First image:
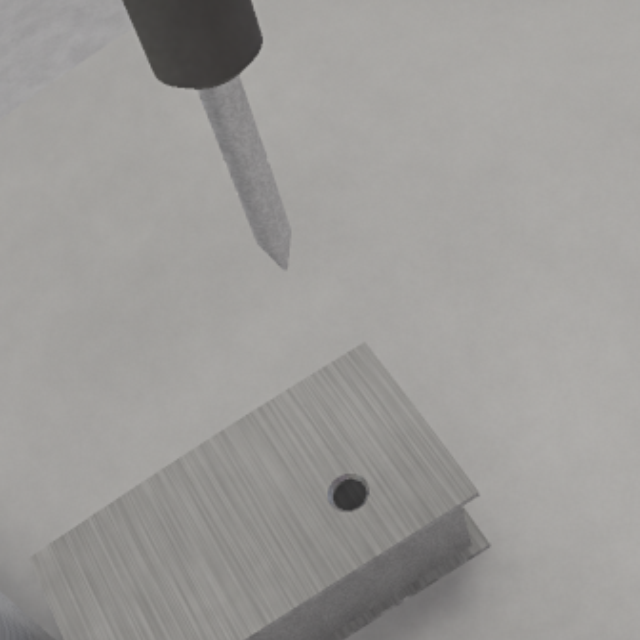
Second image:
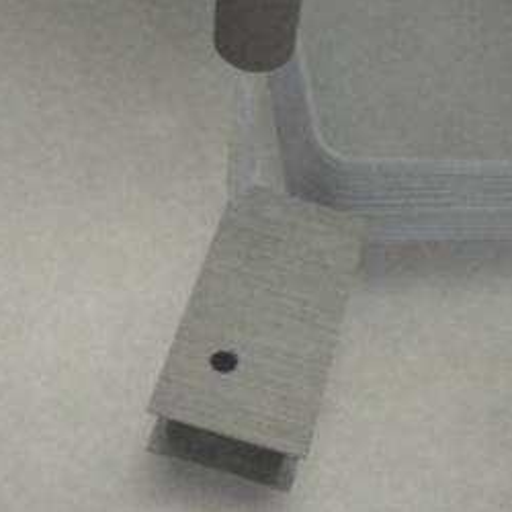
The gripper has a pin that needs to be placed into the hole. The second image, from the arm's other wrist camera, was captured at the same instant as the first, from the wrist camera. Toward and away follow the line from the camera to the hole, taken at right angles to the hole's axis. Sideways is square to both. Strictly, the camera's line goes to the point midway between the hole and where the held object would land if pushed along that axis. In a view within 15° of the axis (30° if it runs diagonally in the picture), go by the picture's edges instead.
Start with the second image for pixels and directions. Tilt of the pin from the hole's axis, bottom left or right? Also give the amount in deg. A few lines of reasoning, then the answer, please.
Bottom at (235, 208)
30 mm back along its center line: (248, 89)
If it were straight, that would be at (255, 85)
The difference has a component of 6.2 px left
At about 6.21 px/mm, that's 6.2 / 6.21 = 1.0 mm
Its tail end leans asin(1.0 / 30) = 2° that way, so its bottom points right
Answer: Right, 2 degrees
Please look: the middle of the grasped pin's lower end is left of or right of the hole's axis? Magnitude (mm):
Left, 3.2 mm
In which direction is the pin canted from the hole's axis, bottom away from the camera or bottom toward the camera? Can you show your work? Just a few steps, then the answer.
Bottom at (235, 208)
30 mm back along its center line: (248, 89)
If it were straight, that would be at (255, 85)
The difference has a component of 5.2 px toward the camera
At about 4.23 px/mm, that's 5.2 / 4.23 = 1.2 mm
Its tail end leans asin(1.2 / 30) = 2° that way, so its bottom points away from the camera
Answer: Away
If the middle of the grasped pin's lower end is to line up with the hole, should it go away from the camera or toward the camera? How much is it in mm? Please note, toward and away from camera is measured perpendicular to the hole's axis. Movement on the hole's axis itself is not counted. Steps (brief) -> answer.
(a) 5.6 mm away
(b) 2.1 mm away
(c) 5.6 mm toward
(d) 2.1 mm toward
The second image: bottom at (235, 208), hole at (223, 359)
The first image: bottom at (285, 268), hole at (348, 492)
Let g be the gap along the axis, d the offset away from the second image's camera, and s the offset to the right in the second image
s ≈ -3.2 mm
In the second image it looks 29.7 mm out along the axis: 0.5 g + 0.86 d + 0.01 s = 29.7
In the first image it looks 31.7 mm out along the axis: 0.48 g - 0.22 d + 0.85 s = 31.7
Solving: g = 69.1 mm, d = -5.6 mm
Answer: a
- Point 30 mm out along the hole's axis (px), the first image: (310, 417)
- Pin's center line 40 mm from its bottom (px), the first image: (204, 44)
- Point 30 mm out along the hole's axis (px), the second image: (235, 299)
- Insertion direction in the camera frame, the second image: [-0.17, 0.48, 0.86]
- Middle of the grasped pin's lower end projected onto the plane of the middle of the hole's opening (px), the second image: (208, 375)
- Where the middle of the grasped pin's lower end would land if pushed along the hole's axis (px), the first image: (379, 485)
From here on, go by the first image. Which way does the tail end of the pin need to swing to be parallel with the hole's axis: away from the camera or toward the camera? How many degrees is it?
Away, 1 degree
